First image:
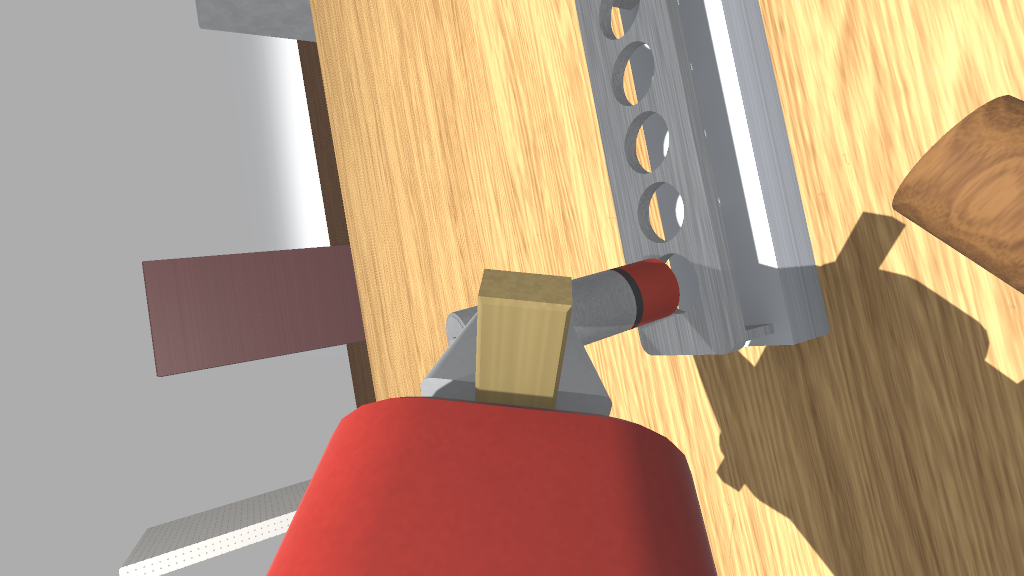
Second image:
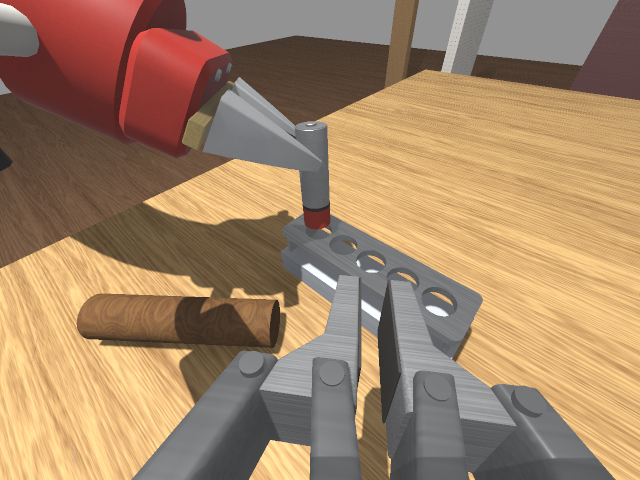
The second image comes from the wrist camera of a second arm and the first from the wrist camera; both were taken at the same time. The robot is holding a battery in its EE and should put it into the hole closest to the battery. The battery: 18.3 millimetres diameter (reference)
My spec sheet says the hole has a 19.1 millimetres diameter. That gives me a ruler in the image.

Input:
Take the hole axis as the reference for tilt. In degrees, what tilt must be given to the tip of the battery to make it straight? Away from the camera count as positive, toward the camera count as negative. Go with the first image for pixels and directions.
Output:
+4°
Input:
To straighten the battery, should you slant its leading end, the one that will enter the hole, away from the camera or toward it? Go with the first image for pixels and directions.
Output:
away
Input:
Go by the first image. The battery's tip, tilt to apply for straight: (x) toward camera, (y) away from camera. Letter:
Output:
y
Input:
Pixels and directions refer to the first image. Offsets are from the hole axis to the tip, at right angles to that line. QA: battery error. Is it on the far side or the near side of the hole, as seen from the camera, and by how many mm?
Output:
Near side, 0.7 mm
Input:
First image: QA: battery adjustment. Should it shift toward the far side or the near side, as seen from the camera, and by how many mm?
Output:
Far side, 0.7 mm
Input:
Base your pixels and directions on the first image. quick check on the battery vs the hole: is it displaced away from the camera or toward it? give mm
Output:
toward the camera, 0.7 mm
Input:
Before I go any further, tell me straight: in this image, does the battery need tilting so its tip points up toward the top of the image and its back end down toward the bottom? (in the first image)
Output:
No
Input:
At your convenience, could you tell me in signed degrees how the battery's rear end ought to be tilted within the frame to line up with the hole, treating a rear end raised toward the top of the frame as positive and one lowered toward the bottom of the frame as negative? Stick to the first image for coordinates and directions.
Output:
+6°
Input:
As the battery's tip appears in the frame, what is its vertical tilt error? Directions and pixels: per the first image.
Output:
Tip tilted up
